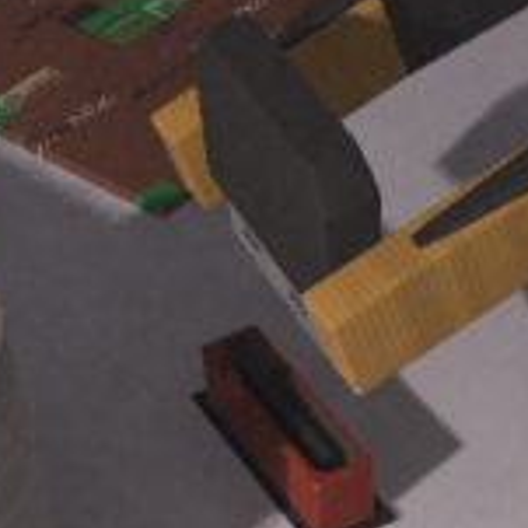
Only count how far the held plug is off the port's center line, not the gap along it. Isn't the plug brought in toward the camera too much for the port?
No

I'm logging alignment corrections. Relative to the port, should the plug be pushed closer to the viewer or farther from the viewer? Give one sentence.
It should be pushed closer to the viewer.

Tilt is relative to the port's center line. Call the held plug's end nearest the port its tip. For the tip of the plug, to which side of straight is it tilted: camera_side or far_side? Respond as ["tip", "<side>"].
["tip", "far_side"]

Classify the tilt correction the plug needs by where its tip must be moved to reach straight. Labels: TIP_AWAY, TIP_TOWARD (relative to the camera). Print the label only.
TIP_TOWARD

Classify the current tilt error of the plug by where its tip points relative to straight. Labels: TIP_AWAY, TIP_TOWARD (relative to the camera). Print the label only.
TIP_AWAY

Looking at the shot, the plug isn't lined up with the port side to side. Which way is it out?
Right

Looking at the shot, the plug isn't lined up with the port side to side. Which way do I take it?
Left
